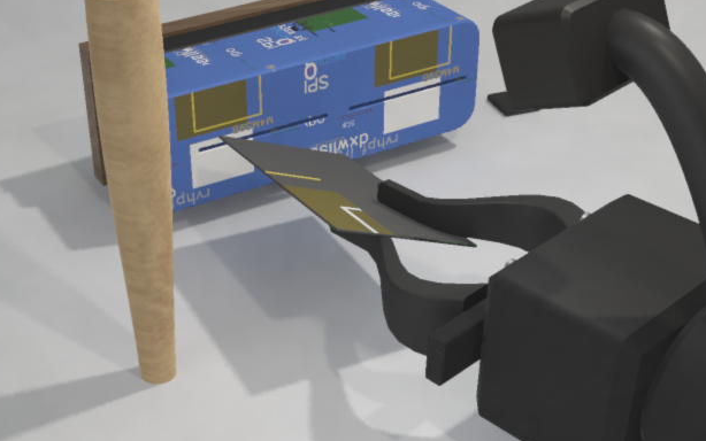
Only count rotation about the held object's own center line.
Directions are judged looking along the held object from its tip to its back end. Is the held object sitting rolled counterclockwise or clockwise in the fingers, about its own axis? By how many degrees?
24 degrees counterclockwise
